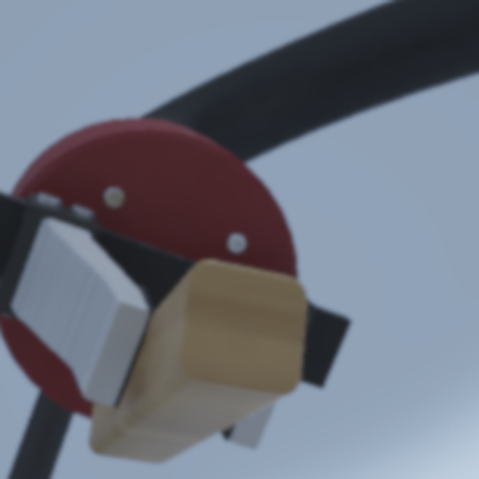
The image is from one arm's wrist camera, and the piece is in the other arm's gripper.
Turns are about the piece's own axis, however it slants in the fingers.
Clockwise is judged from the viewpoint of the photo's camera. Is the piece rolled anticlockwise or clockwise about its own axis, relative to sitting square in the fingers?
anticlockwise
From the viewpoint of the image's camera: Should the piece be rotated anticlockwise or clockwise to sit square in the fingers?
clockwise
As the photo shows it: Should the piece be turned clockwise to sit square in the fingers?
yes
